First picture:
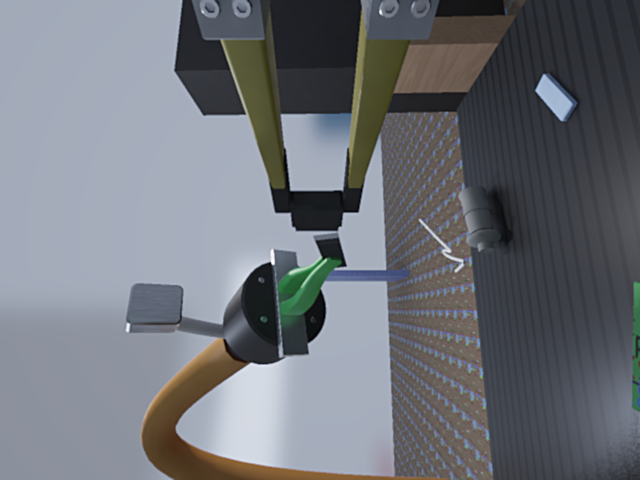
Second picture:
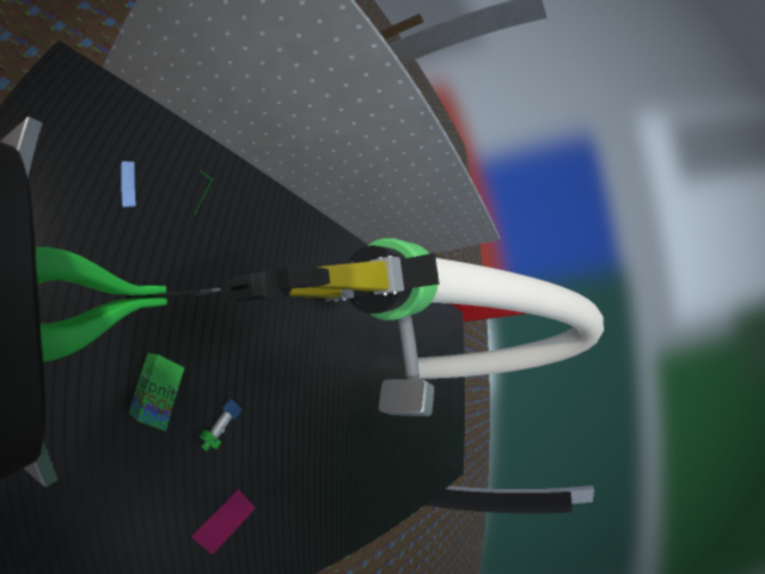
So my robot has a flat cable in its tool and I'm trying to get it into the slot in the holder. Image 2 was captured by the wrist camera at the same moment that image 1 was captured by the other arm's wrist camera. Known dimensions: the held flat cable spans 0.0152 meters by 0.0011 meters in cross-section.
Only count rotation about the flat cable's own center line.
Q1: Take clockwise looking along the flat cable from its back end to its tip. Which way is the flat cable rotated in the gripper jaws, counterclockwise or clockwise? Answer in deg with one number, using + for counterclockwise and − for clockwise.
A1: 7
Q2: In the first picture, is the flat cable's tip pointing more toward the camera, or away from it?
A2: Toward
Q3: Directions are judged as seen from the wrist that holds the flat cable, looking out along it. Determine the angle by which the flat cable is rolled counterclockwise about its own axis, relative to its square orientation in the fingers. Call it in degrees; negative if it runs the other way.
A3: 7
